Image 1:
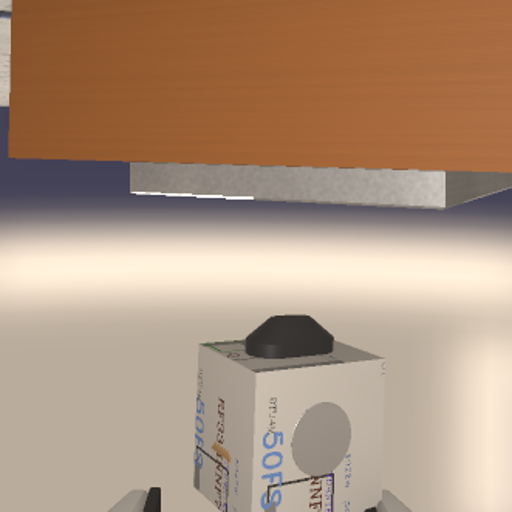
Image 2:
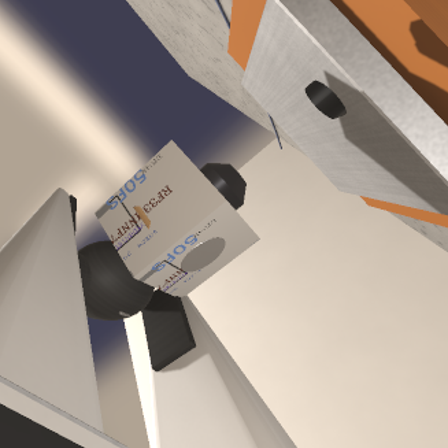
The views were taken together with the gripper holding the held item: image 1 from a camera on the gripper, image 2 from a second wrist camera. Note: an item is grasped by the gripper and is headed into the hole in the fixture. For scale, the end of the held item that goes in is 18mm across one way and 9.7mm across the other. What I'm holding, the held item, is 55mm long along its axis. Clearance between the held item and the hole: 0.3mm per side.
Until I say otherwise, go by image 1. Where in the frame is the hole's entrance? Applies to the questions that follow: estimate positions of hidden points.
(292, 192)
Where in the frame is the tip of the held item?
(290, 317)
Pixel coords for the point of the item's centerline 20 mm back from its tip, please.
(287, 424)
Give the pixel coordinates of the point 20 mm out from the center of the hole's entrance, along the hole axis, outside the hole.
(291, 297)
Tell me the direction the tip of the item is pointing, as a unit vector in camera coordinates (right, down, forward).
[0.03, -1.00, 0.06]
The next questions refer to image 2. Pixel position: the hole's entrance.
(324, 100)
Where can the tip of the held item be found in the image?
(238, 173)
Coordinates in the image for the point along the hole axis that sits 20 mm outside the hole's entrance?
(250, 162)
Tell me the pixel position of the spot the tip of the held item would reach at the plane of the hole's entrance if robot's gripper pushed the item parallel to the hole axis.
(324, 100)
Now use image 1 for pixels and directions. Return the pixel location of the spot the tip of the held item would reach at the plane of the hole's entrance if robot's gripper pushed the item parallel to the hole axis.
(292, 192)
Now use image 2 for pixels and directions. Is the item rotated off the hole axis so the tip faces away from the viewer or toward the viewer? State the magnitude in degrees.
2.6° away
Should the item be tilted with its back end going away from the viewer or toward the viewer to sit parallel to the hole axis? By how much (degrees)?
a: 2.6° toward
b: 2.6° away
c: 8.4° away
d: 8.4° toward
b
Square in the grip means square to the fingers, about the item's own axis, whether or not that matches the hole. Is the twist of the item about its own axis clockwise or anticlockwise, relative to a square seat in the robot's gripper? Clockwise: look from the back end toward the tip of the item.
Clockwise
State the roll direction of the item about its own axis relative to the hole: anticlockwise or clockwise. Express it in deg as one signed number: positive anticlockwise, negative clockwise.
34.4
